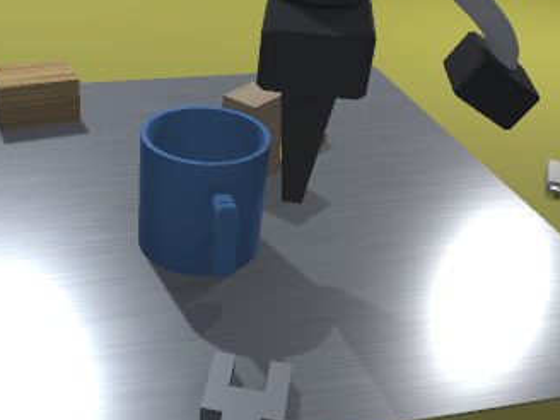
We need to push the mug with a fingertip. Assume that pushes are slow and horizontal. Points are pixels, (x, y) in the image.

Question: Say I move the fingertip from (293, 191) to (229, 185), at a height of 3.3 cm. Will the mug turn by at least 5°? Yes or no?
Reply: Yes
